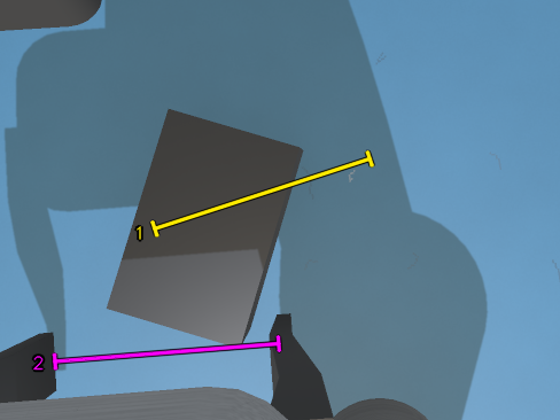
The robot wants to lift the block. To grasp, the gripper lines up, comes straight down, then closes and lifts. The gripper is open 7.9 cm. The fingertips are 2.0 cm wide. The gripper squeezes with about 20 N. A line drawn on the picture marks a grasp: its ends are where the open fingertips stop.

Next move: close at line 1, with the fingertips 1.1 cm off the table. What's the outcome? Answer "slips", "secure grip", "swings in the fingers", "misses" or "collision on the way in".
collision on the way in
